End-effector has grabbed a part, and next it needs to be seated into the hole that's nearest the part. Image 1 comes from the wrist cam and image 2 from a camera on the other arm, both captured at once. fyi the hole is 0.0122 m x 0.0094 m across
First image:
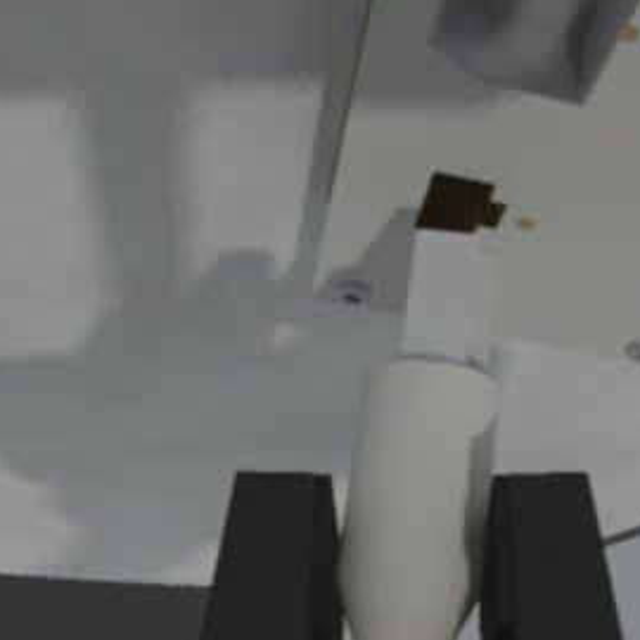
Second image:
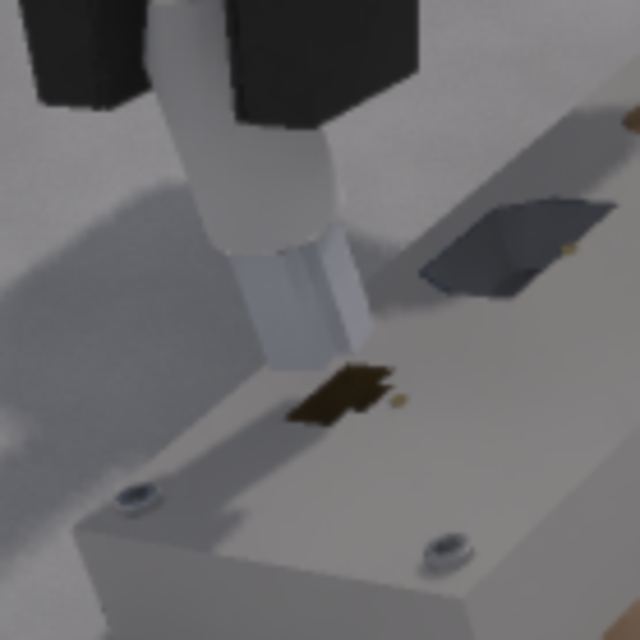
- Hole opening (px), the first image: [453, 206]
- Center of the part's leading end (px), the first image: [447, 256]
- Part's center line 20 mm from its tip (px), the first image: [427, 427]
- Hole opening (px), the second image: [339, 394]
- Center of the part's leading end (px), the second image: [321, 342]
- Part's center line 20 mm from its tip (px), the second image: [264, 181]
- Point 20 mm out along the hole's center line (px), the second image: [286, 232]
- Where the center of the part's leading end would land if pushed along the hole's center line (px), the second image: [338, 394]
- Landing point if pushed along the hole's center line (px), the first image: [453, 207]
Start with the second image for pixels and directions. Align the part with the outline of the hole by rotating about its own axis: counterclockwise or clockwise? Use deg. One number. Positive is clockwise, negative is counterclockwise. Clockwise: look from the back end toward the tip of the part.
10
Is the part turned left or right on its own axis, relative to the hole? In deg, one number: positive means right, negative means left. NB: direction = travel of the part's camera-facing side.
10
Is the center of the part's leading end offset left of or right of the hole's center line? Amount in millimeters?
0 mm
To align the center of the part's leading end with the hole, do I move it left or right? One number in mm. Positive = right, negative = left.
0
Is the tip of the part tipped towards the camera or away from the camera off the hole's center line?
Away
